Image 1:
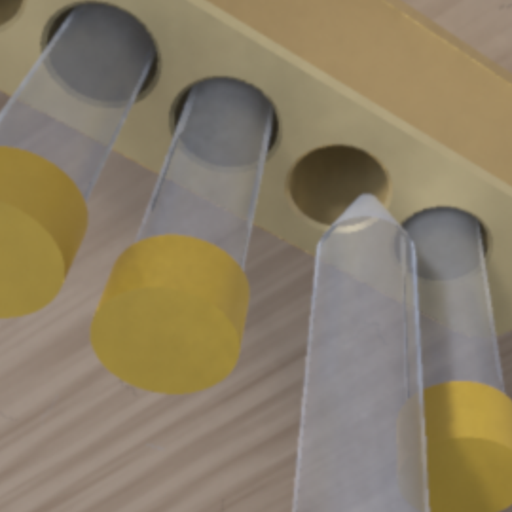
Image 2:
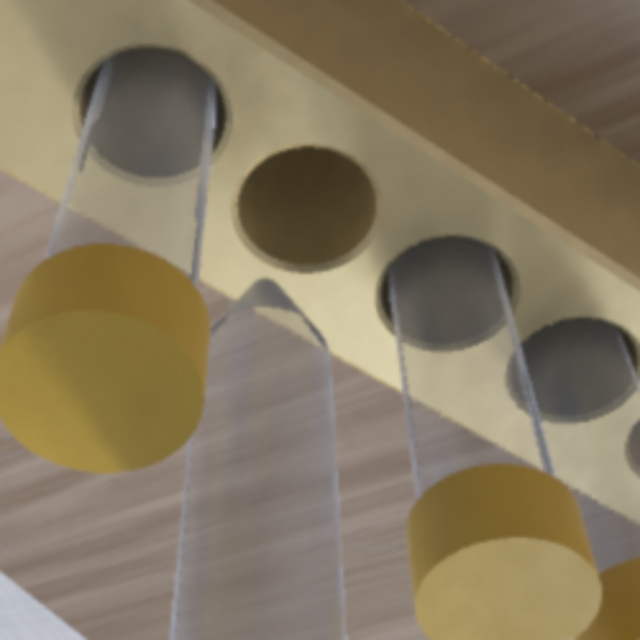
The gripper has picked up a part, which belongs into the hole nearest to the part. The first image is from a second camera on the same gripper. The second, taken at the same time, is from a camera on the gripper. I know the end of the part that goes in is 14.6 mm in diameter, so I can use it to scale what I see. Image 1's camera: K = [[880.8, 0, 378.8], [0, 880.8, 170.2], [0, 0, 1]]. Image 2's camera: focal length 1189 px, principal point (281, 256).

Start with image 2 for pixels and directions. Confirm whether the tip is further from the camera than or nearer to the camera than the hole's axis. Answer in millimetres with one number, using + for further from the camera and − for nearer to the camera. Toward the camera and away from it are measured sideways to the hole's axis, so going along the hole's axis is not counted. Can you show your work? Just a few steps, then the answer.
Image 2: tip at (265, 290), hole at (307, 210)
Image 1: tip at (367, 203), hole at (338, 189)
Let g be the gap along the axis, d the offset away from image 2's camera, and s the offset to the right in image 2
s ≈ -5.1 mm
In image 2 it looks 9.2 mm out along the axis: 0.53 g + 0.85 d + 0.03 s = 9.2
In image 1 it looks 1.9 mm out along the axis: 0.58 g - 0.81 d + 0.07 s = 1.9
Solving: g = 10.3 mm, d = 4.6 mm
So: 4.6
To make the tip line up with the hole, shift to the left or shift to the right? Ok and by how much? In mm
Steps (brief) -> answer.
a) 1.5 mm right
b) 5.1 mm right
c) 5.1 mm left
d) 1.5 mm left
Tip at (265, 290), hole at (307, 210)
Gap along the axis ≈ 10.3 mm
Pushed straight in, it lands at (266, 242)
Its miss has a component of 41.0 px to the left
Scale that way ≈ 8.09 px/mm
Offset = 41.0 / 8.09 = 5.1 mm
So: b
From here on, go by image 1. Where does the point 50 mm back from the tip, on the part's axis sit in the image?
(361, 465)
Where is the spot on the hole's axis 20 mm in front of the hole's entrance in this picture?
(333, 265)
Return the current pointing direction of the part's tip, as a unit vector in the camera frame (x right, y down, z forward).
[0.00, -0.56, 0.83]
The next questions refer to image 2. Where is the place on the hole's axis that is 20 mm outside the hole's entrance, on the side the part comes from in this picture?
(310, 308)
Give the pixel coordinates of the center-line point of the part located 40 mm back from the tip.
(260, 550)
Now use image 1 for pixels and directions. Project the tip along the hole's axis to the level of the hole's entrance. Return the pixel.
(367, 167)
